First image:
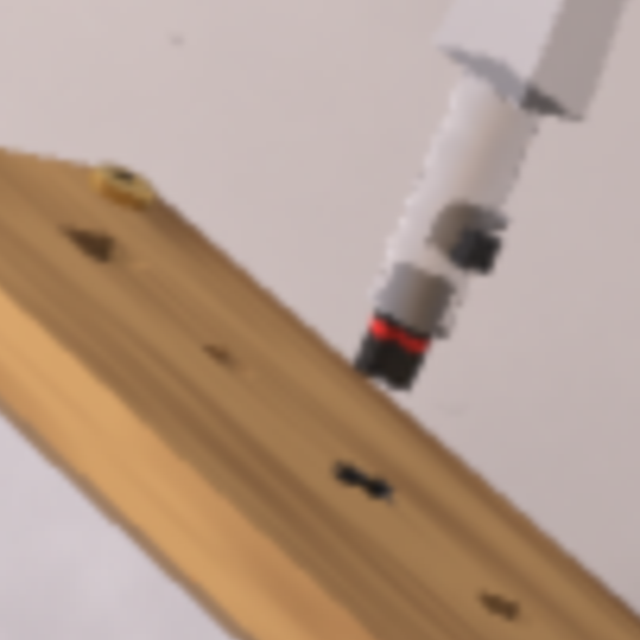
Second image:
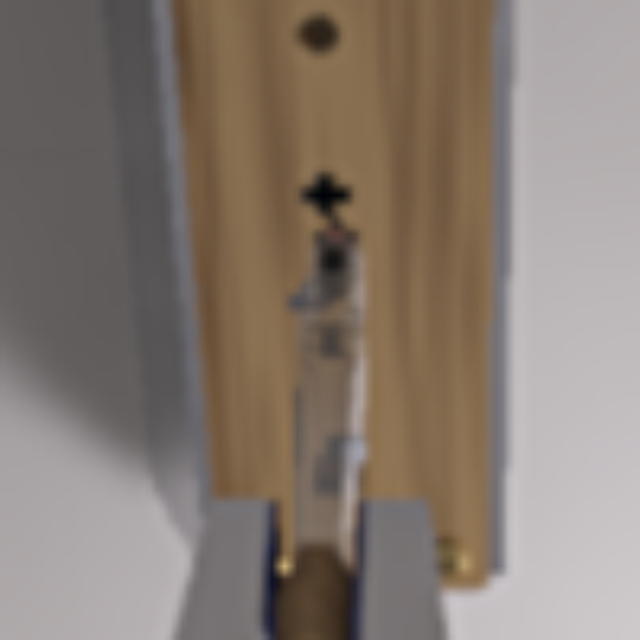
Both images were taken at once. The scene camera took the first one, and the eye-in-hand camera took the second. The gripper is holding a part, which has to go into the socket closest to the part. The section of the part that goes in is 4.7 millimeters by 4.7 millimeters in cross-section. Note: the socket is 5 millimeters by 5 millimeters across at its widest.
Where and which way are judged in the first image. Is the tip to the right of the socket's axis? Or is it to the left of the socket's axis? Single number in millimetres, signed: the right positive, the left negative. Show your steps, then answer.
Tip at (382, 376), socket at (363, 481)
Gap along the axis ≈ 7.7 mm
Pushed straight in, it lands at (340, 470)
Its miss has a component of 25.5 px to the left
Scale that way ≈ 13.93 px/mm
Offset = 25.5 / 13.93 = 1.8 mm
Final answer: -1.8
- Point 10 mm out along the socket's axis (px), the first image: (418, 358)
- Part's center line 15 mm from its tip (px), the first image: (462, 188)
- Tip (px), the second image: (336, 238)
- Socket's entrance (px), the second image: (325, 195)
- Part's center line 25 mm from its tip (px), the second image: (330, 364)
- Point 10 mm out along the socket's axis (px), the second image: (323, 238)
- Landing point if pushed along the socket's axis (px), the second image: (338, 205)
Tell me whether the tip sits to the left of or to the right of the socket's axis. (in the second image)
Right
